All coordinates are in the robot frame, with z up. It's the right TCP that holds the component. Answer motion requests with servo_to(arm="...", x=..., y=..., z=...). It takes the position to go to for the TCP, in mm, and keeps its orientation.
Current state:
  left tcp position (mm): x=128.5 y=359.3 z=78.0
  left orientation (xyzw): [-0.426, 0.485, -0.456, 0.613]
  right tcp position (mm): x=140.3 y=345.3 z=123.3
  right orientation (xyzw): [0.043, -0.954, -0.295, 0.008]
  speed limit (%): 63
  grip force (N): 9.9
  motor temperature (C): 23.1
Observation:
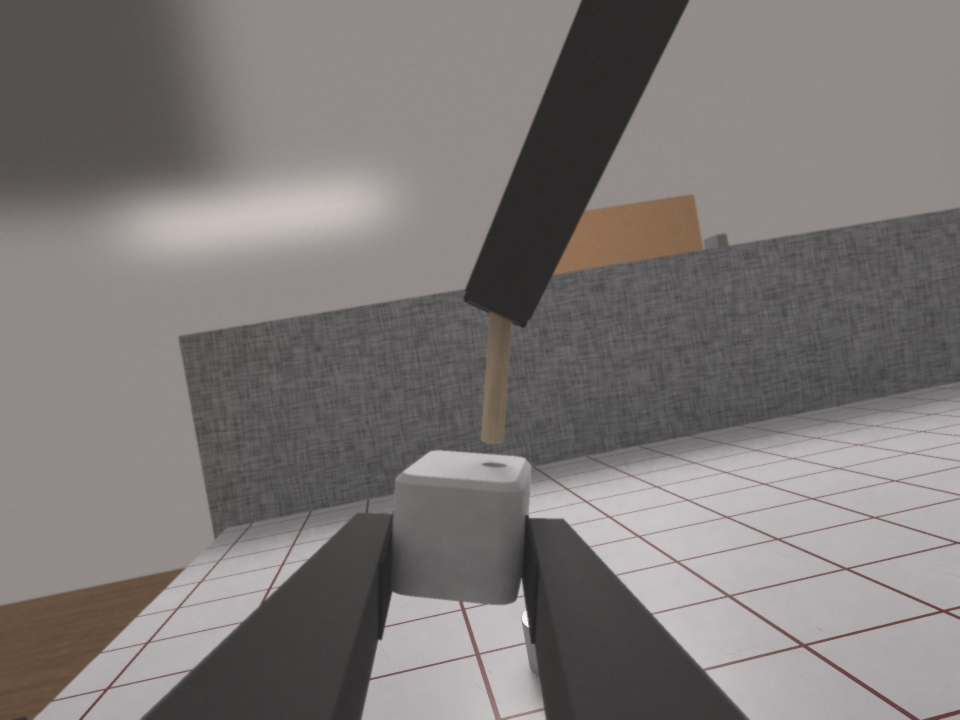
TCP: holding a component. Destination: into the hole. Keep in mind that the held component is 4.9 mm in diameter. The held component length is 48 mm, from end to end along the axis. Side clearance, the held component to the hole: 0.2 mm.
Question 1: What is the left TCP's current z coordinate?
78.0
